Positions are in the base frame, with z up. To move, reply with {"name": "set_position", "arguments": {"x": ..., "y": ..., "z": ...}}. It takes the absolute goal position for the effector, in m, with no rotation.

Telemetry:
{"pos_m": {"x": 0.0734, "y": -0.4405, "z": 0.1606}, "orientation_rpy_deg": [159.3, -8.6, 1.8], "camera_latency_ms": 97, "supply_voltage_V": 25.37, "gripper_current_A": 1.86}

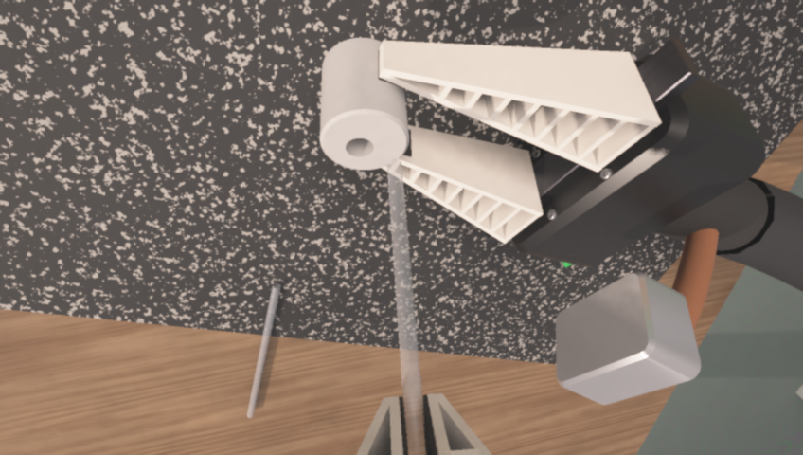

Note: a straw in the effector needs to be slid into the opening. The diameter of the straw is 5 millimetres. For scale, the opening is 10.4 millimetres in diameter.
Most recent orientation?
[159.3, -8.6, 1.8]
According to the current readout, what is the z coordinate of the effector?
0.1606
